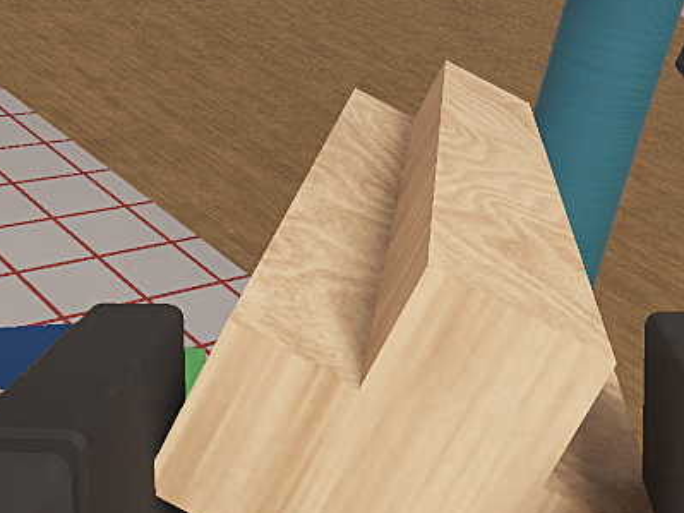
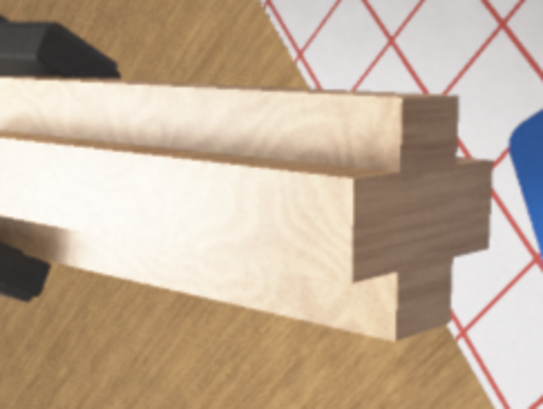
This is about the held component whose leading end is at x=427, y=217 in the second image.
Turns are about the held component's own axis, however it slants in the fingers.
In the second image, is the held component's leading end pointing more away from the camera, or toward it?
toward
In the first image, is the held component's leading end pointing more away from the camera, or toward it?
away
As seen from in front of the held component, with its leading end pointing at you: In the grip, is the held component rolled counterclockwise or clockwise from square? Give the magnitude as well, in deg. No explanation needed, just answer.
counterclockwise, 28°
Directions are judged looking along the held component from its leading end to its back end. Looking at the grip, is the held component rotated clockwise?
no
